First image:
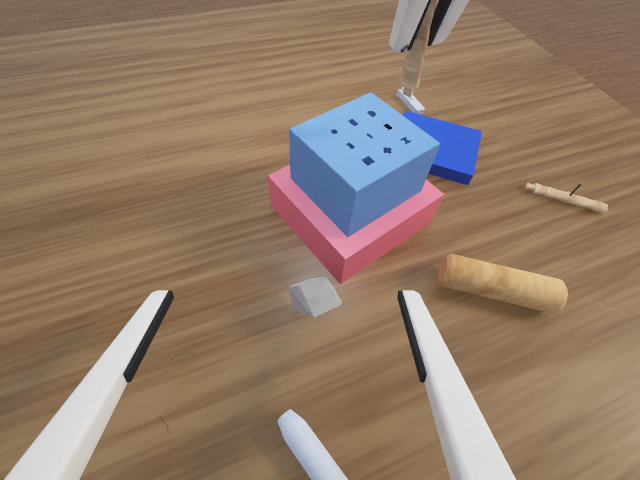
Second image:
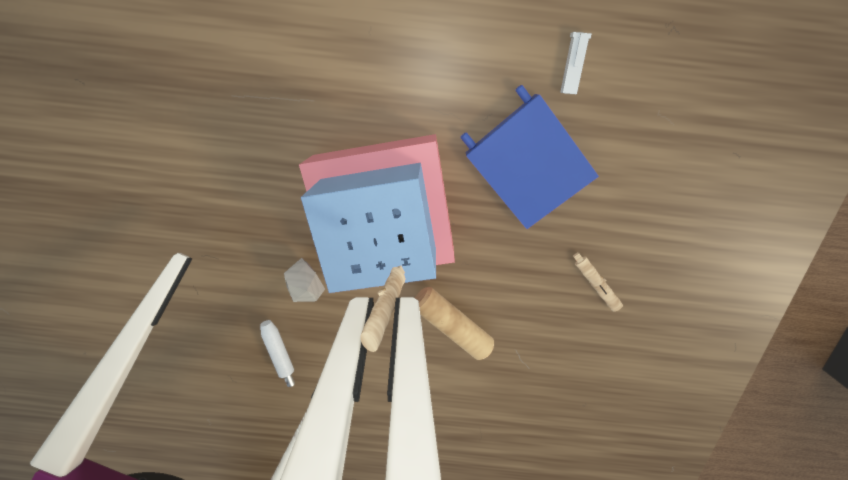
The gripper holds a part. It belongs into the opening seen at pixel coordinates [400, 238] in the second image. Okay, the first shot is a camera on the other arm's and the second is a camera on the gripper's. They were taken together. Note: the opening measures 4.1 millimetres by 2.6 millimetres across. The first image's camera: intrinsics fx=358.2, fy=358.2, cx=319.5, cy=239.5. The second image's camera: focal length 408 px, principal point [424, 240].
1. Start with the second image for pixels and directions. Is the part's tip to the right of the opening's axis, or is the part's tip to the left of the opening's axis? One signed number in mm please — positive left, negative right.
-2
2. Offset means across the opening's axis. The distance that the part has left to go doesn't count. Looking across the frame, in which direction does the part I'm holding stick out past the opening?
To the right.
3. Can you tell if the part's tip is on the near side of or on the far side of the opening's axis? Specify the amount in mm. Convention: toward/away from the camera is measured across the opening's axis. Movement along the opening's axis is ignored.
far side, 5 mm
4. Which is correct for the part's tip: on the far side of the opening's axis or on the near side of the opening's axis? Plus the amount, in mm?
far side, 5 mm
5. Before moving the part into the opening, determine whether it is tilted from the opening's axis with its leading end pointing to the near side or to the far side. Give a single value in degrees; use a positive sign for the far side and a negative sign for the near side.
-2
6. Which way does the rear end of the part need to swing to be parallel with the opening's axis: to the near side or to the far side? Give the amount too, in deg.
near side, 2 degrees
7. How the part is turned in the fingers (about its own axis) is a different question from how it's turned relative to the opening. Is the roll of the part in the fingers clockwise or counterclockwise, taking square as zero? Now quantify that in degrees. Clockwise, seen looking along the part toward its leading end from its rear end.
Unclear from this view: somewhere between 9 degrees counterclockwise and 39 degrees counterclockwise. A closer look or another angle would help.
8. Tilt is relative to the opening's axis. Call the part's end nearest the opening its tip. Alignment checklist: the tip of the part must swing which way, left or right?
left
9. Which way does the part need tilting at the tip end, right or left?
Left
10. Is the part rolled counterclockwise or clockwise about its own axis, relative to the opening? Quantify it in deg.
Hard to tell from this view: probably between 4 degrees clockwise and 26 degrees counterclockwise. A closer look or another angle would help.
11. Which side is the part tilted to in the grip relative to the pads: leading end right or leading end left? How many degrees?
right, 8 degrees
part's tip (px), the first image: [407, 94]
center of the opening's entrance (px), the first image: [388, 126]
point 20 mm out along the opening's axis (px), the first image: [397, 87]
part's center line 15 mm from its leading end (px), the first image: [413, 60]
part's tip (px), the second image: [400, 269]
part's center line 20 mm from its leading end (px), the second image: [389, 295]
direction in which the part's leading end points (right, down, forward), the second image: [0.15, -0.39, 0.91]
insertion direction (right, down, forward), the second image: [0.03, -0.38, 0.92]
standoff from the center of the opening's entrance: 20 mm
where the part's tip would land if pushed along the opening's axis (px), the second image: [404, 249]
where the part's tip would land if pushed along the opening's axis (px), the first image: [397, 132]
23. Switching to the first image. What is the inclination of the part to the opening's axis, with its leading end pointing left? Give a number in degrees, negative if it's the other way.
-4
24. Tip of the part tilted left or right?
Right
